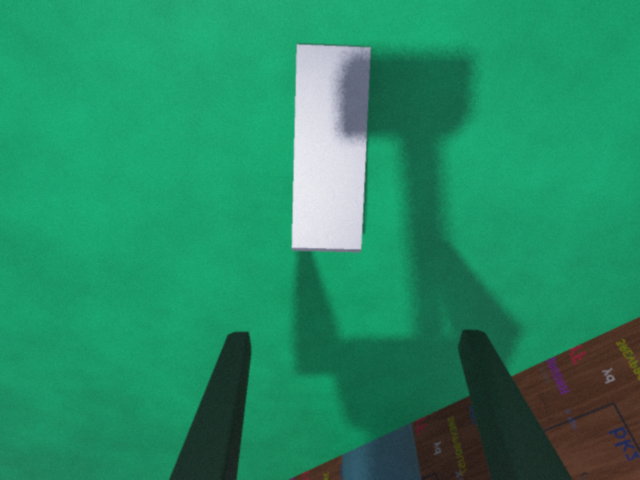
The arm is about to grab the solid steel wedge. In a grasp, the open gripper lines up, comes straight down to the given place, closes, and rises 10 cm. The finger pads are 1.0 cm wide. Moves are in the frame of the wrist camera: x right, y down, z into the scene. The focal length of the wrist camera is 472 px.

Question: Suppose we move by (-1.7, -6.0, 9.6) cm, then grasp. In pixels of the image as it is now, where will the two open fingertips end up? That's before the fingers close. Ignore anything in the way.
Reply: (245, 178) and (369, 177)

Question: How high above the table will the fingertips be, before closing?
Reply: 1.5 cm

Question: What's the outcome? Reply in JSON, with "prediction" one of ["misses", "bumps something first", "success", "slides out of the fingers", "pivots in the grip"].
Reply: {"prediction": "success"}
